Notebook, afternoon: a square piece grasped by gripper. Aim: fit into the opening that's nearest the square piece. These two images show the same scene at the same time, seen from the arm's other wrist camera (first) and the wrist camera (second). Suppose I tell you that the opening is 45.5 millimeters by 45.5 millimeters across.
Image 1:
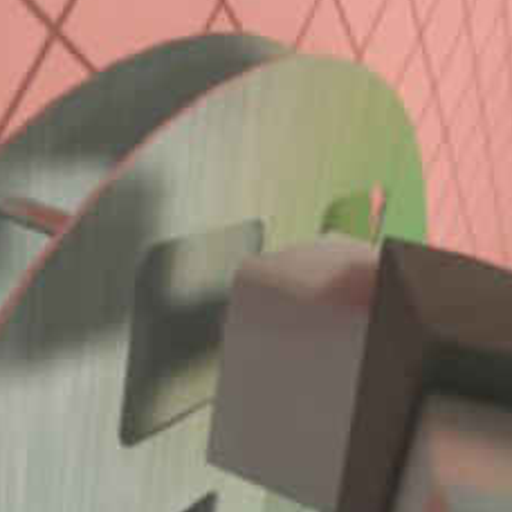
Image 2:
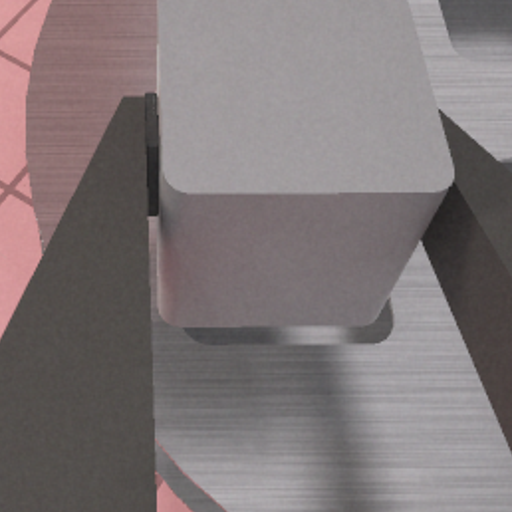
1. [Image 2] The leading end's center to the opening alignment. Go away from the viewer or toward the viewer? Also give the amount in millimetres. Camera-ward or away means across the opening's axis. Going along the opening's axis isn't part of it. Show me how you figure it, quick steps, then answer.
Image 2: leading end at (259, 226), opening at (278, 244)
Image 1: leading end at (275, 342), opening at (197, 328)
Let g be the gap along the axis, d the offset away from image 2's camera, and s the offset to the right in image 2
s ≈ -4.7 mm
In image 2 it looks 2.2 mm out along the axis: 0.47 g + 0.88 d + 0.02 s = 2.2
In image 1 it looks 15.0 mm out along the axis: 0.87 g + 0.49 d + 0.07 s = 15.0
Solving: g = 23.1 mm, d = -9.7 mm
=> 9.7 mm away
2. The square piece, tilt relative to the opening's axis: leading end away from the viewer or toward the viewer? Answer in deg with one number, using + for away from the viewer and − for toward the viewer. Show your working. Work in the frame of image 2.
If it were straight, the square piece would be seen about 29° from end-on
It's seen about 29° from end-on
Its back end leans 29 - 29 = 0°
=> 0
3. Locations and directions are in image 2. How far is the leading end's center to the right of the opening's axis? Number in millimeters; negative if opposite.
-4.7
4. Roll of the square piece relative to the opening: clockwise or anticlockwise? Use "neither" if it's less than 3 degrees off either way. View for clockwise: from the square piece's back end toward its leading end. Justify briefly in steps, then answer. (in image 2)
Across its leading end, its midline runs from (156, 227) to (363, 226)
Matched to the opening, that would run from (156, 227) to (363, 226)
So it's rolled about 0°
=> neither
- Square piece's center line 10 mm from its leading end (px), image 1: (319, 359)
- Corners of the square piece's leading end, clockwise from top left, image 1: (234, 264), (339, 228), (304, 398), (202, 471)
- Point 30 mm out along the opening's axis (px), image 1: (316, 377)
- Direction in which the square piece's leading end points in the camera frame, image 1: [-0.90, -0.33, 0.28]
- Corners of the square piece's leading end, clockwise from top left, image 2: (154, 141), (347, 139), (382, 326), (158, 327)
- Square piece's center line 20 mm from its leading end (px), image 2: (272, 172)
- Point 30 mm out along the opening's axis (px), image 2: (299, 175)
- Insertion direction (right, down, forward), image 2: [0.00, 0.60, 0.80]
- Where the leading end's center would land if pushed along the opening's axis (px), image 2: (247, 275)
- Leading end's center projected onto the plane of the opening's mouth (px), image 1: (181, 304)
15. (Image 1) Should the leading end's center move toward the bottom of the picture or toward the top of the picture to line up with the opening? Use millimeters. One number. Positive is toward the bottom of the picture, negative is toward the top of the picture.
3.5
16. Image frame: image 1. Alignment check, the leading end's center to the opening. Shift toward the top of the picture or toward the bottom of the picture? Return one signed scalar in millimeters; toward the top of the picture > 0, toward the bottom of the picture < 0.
-3.5
